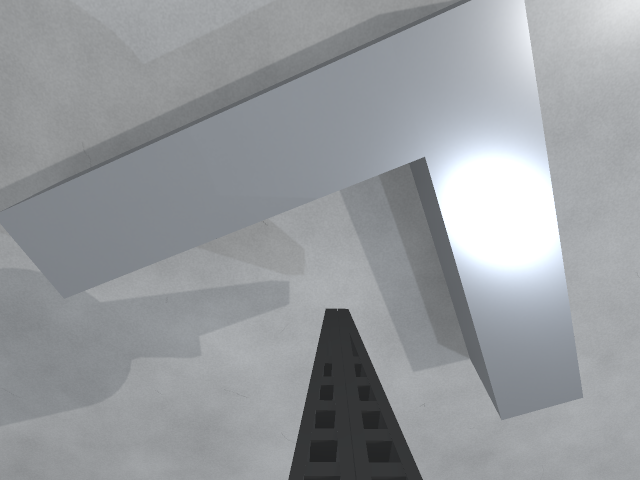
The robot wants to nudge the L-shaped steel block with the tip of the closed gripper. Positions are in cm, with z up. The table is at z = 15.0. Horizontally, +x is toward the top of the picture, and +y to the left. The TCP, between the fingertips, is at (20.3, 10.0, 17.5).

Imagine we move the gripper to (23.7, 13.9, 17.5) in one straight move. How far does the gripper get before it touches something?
About 4.1 cm

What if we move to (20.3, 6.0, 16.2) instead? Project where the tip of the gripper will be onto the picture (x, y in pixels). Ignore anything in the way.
(446, 297)

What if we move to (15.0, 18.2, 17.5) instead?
(118, 437)
